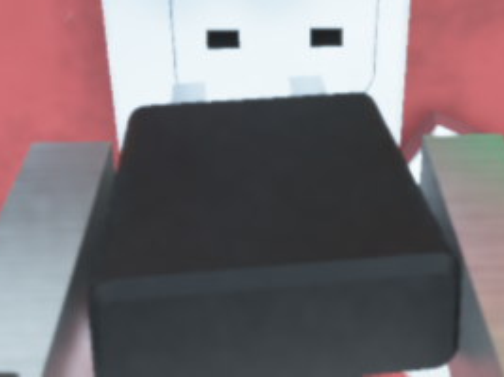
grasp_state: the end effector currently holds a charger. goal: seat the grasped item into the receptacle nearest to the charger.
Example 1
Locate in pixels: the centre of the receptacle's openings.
(274, 38)
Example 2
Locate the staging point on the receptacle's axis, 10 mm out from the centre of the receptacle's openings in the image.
(275, 64)
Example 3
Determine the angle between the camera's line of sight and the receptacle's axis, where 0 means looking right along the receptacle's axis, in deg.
31 degrees
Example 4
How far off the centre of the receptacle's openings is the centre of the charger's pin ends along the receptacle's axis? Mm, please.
16 mm
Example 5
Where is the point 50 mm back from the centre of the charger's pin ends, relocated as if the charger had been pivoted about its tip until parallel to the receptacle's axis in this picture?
(241, 323)
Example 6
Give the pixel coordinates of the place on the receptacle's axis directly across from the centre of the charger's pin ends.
(276, 83)
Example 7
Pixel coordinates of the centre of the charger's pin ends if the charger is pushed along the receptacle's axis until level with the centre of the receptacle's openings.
(248, 42)
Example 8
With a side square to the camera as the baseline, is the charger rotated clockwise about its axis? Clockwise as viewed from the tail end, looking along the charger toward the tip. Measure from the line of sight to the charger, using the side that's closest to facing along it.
Yes
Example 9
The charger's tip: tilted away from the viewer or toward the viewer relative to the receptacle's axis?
Away
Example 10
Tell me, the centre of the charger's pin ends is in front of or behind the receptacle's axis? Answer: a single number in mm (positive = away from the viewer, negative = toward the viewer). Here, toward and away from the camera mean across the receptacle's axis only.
1
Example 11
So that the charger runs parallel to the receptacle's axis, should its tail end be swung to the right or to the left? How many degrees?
Left, 4 degrees
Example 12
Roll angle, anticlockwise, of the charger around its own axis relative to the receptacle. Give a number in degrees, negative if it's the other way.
0
